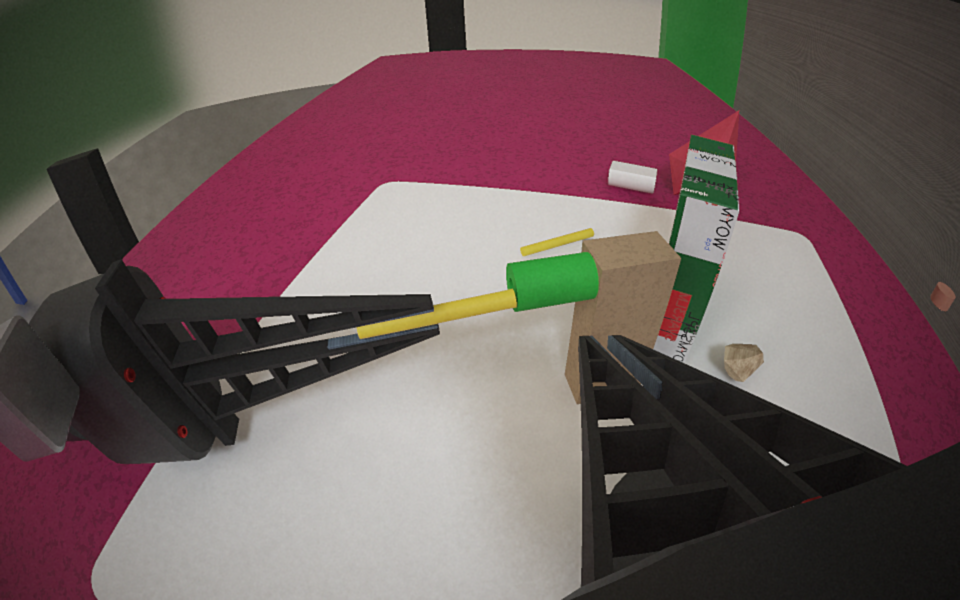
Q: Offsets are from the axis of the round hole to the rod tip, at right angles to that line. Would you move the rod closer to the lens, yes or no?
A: No
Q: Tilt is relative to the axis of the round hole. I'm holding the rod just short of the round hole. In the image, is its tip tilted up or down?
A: Up
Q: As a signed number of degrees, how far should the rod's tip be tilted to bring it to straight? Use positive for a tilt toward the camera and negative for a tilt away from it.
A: -4°
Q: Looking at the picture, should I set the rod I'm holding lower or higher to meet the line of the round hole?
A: higher
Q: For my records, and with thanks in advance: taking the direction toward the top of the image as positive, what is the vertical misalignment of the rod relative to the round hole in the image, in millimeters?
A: -3.6 mm
